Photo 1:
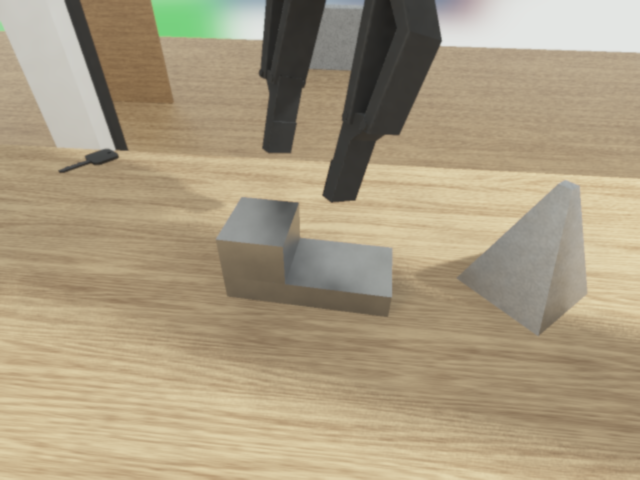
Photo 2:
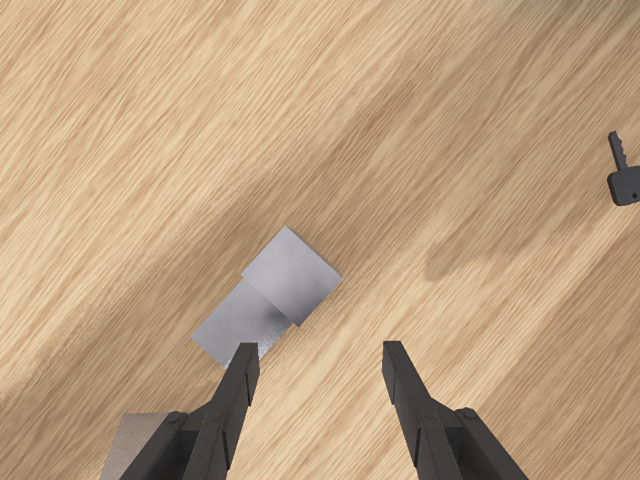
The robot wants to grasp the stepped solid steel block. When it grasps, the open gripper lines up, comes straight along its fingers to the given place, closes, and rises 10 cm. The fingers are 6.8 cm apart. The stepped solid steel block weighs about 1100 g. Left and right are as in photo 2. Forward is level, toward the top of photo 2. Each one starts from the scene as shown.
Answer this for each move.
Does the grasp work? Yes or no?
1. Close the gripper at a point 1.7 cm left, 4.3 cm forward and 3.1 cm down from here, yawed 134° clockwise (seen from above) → Yes
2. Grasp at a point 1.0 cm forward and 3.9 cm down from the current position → No
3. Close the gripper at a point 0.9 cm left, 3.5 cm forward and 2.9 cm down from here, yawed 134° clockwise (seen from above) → Yes
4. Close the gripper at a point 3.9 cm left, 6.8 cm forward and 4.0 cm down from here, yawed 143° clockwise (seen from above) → No
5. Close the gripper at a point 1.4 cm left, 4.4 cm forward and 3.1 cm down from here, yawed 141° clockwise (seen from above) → Yes
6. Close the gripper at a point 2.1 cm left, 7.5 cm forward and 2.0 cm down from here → No
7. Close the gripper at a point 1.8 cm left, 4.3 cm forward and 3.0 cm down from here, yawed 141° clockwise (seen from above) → Yes
